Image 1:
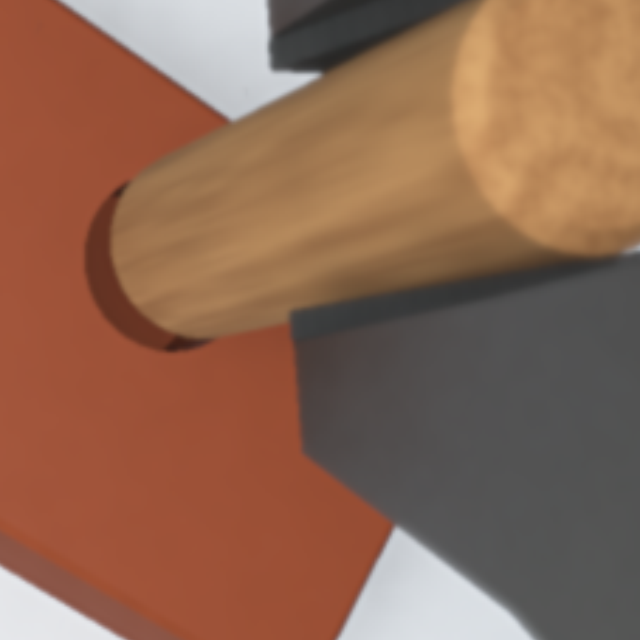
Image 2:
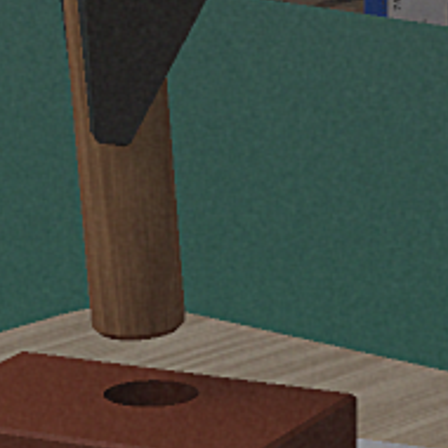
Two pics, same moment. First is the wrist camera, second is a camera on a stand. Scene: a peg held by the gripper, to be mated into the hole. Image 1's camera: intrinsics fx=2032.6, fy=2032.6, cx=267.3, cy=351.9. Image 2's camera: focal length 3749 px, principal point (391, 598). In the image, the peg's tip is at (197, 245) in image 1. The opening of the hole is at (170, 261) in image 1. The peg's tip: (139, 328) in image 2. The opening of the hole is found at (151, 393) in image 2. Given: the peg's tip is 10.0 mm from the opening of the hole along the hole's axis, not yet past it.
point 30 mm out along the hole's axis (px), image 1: (330, 209)
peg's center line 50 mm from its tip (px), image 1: (499, 138)
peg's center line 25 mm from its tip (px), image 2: (125, 165)
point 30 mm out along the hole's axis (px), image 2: (146, 197)
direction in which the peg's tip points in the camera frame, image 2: [0.06, 0.93, 0.35]
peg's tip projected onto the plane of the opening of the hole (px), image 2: (140, 393)
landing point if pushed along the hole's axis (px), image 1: (151, 261)
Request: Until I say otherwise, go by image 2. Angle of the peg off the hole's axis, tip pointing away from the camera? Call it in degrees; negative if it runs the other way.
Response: +1
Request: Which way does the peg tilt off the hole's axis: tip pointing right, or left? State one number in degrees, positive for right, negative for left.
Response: +3
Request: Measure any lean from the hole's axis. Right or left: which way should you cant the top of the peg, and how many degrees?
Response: Right, 3 degrees
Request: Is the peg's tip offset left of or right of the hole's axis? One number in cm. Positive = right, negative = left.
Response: -0.2
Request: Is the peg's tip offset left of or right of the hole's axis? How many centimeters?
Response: left, 0.2 cm
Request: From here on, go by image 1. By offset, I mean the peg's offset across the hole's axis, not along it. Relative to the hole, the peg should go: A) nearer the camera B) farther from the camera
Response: B
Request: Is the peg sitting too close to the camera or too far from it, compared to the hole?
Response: Too close
